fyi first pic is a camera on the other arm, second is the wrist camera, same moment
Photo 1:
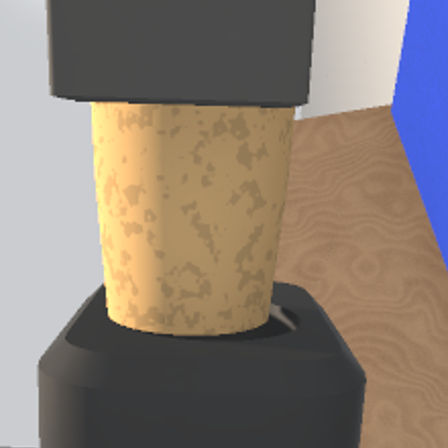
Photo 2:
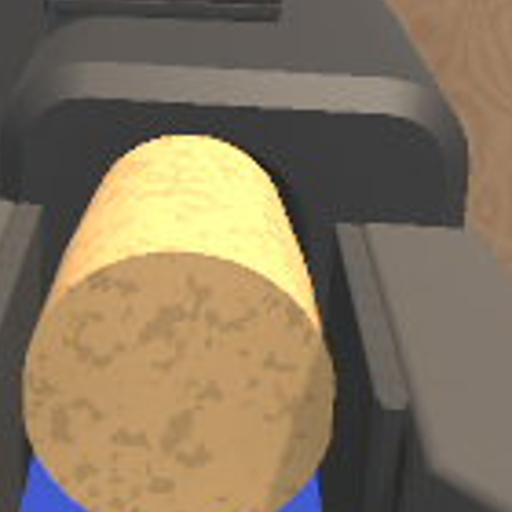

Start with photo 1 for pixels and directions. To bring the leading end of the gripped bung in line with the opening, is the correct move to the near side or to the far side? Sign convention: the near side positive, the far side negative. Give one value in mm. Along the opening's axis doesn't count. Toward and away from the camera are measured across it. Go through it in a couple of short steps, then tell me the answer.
Photo 1: leading end at (188, 313), opening at (206, 315)
Photo 2: leading end at (186, 228), opening at (193, 248)
Let g be the gap along the axis, d the offset away from photo 1's camera, and s the offset to the right in photo 1
s ≈ -1.7 mm
In photo 1 it looks 0.1 mm out along the axis: 0.97 g + 0.24 d = 0.1
In photo 2 it looks -0.6 mm across the axis (right is positive): 1.0 d - 0.03 s = -0.6
Solving: g = 0.3 mm, d = -0.7 mm
Final answer: -0.7

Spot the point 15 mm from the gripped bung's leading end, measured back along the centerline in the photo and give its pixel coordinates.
(192, 147)

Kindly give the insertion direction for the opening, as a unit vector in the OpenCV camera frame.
[-0.04, 0.97, 0.25]

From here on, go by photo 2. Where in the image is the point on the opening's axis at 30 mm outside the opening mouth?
(190, 480)

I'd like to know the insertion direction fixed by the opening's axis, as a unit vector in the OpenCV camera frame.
[0.04, -0.20, 0.98]

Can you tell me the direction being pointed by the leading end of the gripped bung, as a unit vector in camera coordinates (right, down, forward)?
[0.05, -0.19, 0.98]

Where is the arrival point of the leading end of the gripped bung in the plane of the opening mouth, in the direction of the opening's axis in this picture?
(187, 227)

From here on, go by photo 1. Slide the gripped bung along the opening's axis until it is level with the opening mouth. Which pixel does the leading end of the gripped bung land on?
(188, 315)

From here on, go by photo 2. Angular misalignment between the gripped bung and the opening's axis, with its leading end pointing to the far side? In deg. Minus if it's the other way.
1
